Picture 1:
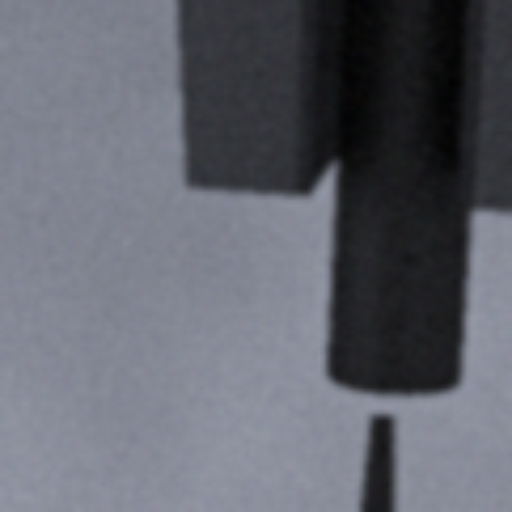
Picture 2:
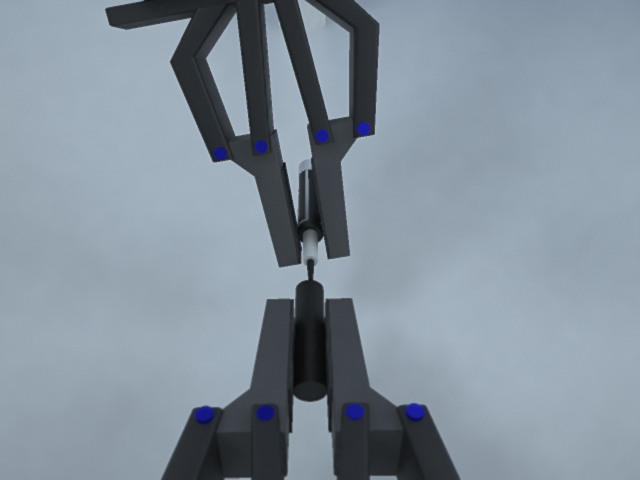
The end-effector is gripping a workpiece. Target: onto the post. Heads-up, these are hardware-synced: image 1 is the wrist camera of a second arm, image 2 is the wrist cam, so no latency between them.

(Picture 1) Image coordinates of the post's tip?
[382, 417]
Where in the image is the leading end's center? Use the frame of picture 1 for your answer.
[393, 380]
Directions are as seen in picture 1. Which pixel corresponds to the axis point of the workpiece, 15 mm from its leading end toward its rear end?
[404, 185]
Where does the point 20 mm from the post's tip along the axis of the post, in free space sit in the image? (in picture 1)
[397, 154]
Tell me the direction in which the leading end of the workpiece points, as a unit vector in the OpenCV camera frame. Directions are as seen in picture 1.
[-0.06, 0.97, 0.23]
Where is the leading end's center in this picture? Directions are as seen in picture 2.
[309, 289]
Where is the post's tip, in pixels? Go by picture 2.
[310, 280]
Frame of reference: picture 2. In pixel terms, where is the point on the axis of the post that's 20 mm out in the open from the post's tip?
[311, 321]
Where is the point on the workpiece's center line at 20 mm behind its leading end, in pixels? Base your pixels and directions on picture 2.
[309, 331]
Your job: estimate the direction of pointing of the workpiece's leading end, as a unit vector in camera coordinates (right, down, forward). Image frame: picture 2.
[-0.02, -0.63, 0.78]
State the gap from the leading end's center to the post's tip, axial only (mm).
2.4
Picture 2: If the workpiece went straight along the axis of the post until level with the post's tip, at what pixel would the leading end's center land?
[309, 284]
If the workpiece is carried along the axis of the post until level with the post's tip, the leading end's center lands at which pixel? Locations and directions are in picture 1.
[391, 411]
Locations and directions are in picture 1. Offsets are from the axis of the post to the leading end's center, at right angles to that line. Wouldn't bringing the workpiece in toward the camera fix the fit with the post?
Yes
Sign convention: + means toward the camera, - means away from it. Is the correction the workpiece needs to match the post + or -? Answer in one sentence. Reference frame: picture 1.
The correction is +.
